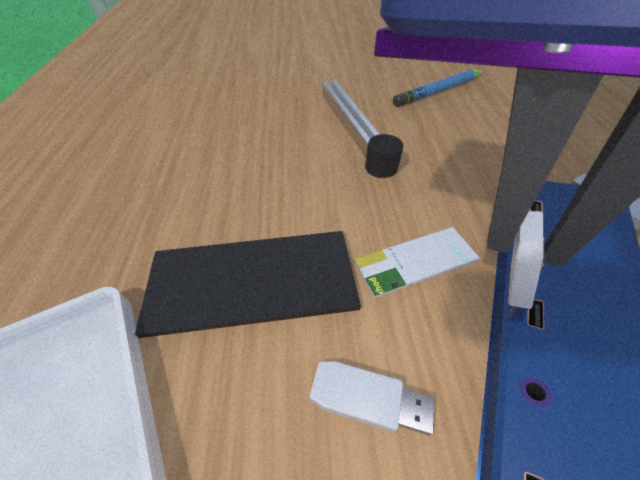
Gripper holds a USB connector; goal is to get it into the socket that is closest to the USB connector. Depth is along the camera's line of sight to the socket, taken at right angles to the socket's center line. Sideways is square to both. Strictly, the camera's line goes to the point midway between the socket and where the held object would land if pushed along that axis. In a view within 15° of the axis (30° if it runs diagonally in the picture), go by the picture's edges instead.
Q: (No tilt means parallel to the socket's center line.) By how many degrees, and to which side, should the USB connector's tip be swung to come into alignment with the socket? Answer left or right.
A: 11 degrees, left

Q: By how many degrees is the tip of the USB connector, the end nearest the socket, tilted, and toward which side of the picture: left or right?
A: 11° to the right

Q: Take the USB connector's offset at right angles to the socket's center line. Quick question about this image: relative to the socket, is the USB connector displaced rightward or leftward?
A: It's displaced leftward.
